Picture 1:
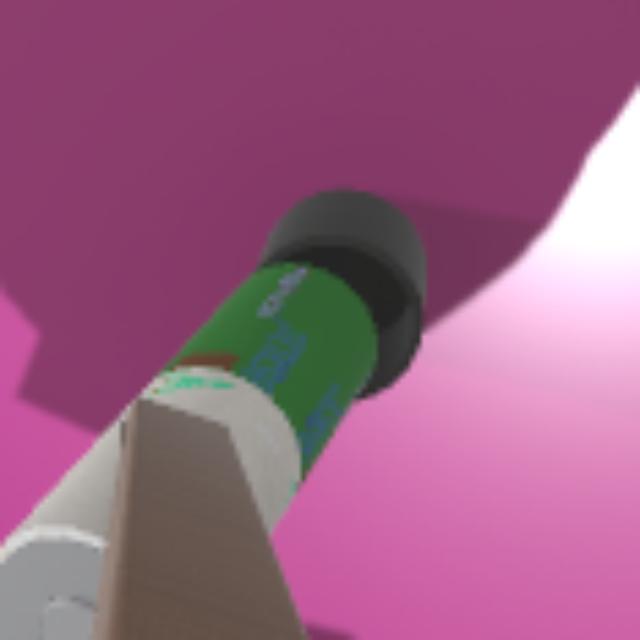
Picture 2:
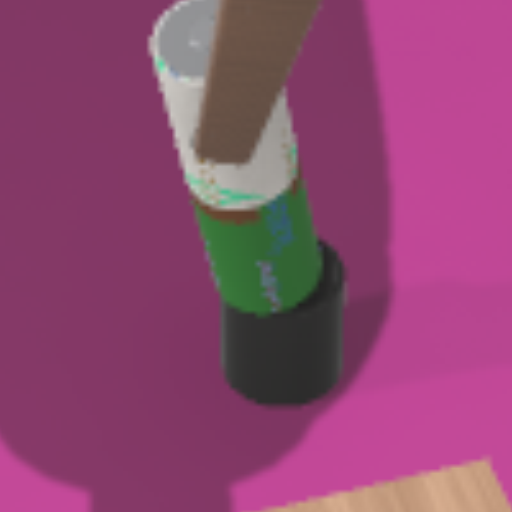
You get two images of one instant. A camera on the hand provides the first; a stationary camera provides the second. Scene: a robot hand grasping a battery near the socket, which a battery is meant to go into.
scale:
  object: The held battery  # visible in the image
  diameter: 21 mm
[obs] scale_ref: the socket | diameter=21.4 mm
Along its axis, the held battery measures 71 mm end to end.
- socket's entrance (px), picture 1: (331, 321)
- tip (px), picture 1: (300, 336)
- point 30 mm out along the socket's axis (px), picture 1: (312, 404)
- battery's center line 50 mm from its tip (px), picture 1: (158, 522)
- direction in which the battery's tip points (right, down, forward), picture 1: [0.42, -0.33, 0.85]
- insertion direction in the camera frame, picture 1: [0.22, -0.26, 0.94]
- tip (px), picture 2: (267, 269)
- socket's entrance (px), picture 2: (282, 271)
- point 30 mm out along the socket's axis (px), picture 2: (283, 156)
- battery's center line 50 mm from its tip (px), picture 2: (227, 107)
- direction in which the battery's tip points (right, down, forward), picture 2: [0.16, 0.69, 0.71]
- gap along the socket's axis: 3.3 mm
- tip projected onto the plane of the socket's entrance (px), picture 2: (267, 281)
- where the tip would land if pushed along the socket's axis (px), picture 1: (303, 328)
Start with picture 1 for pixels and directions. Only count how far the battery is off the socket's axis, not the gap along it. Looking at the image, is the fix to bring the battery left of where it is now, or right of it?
The fix is to bring it right.
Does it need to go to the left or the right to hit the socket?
right
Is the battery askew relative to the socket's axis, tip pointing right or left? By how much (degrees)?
right, 11°
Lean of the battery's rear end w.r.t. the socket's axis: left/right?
left
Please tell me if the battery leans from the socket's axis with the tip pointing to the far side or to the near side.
near side
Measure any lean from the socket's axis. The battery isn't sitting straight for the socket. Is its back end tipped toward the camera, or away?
Away
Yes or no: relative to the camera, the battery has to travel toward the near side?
Yes
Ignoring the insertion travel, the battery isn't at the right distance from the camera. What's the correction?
Bring it closer to the camera.
